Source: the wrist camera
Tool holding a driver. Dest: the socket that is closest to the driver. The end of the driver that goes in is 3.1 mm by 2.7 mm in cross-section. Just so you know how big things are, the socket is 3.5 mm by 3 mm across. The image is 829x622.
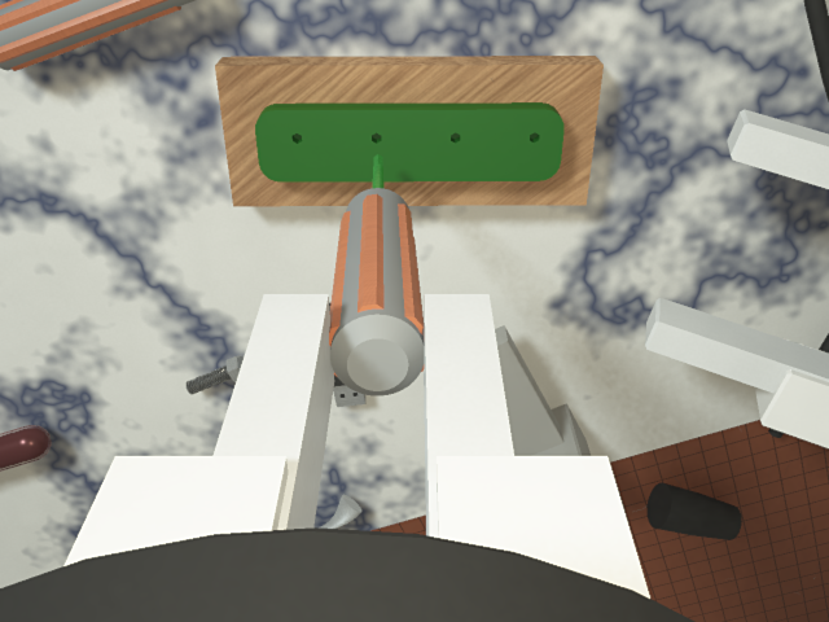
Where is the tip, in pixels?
(378,158)
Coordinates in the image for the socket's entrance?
(376,138)
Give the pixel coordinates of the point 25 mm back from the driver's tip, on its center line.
(378,185)
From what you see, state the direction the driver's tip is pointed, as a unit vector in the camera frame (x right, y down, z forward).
[-0.04, -0.46, 0.88]
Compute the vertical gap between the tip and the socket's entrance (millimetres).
9.1 mm
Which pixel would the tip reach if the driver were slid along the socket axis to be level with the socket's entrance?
(379,148)
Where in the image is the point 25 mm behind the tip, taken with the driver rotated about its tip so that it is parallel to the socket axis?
(375,190)
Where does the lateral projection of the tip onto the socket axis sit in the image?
(375,148)
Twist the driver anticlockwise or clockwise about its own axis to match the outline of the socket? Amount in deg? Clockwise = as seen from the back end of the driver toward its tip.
Hard to tell from this view: probably between 24 deg clockwise and 8 deg anticlockwise. I'd look again from closer, or from another side.
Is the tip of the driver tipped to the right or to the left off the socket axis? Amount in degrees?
Left, 1 deg
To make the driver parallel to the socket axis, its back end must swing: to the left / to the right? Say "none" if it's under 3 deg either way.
none
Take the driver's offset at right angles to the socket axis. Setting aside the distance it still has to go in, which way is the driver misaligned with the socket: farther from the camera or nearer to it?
Farther
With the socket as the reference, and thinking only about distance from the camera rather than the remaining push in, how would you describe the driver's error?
Further from the camera than the target
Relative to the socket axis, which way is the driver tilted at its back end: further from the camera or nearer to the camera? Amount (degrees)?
Nearer, 4 deg
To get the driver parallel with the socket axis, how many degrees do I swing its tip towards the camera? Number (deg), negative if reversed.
4
